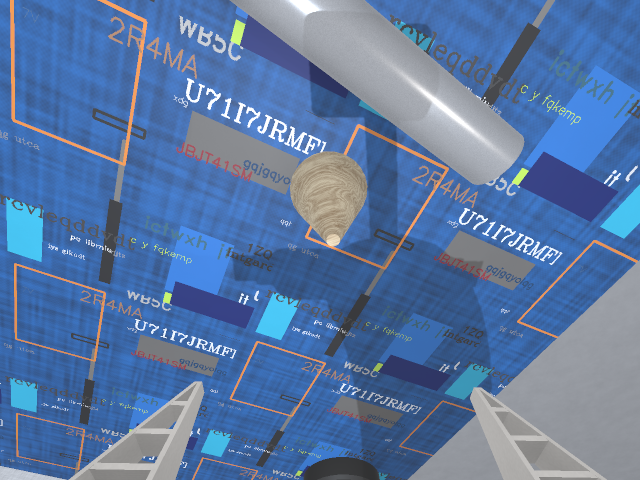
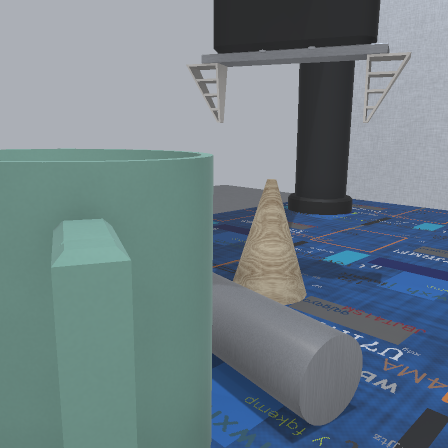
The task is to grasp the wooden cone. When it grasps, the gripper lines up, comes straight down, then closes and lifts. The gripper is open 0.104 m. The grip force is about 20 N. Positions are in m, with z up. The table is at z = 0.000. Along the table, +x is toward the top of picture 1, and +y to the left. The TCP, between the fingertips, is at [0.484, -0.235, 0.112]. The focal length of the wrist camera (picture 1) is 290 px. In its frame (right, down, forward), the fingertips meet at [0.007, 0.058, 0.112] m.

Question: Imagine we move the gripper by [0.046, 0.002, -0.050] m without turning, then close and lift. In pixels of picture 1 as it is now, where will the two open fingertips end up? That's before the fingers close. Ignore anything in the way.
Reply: [220, 226] and [440, 232]

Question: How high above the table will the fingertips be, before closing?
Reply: 0.063 m

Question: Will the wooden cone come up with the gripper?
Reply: Yes

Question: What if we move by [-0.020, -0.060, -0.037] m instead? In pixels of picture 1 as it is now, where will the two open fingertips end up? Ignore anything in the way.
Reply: [348, 351] and [543, 355]

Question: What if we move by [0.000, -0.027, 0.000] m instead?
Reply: [273, 387] and [541, 392]
